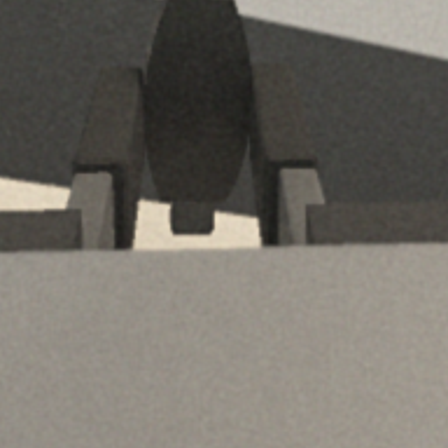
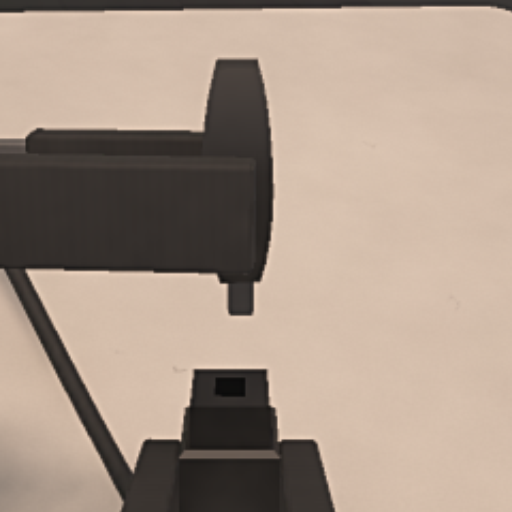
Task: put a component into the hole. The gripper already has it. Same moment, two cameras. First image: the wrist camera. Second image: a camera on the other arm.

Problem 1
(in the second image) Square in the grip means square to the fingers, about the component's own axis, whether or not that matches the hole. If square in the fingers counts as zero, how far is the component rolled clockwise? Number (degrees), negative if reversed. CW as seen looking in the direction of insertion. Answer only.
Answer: -3
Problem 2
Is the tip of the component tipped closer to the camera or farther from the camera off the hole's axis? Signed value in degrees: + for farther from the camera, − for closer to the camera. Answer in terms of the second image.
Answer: 3
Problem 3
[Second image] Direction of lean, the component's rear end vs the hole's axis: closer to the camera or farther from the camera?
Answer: Closer
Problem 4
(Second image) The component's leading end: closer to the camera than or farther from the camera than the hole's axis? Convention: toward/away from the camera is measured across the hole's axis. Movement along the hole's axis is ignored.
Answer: Closer
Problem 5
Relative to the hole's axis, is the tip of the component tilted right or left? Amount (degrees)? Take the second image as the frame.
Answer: 1° right
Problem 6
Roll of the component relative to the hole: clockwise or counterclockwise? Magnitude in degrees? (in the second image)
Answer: 1° clockwise
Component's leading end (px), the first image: [191, 230]
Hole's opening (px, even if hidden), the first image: [169, 328]
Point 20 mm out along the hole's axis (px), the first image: [166, 187]
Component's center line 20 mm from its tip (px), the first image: [196, 89]
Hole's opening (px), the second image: [230, 386]
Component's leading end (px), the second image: [241, 309]
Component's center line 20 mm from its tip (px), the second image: [238, 166]
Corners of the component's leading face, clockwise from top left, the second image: [230, 302], [252, 302], [252, 315], [230, 316]
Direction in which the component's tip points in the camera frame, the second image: [0.02, 0.93, 0.37]
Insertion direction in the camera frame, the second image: [0.00, 0.95, 0.32]
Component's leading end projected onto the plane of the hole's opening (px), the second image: [240, 396]
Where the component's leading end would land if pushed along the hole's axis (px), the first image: [192, 320]
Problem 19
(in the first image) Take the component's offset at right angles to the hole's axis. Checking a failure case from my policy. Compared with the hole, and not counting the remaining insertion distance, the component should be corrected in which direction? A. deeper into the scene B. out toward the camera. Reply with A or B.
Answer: B
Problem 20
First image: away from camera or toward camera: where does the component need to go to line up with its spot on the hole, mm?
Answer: toward camera, 1.7 mm
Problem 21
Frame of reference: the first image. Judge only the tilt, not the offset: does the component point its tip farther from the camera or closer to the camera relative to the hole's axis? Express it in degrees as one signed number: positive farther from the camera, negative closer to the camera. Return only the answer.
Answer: 1
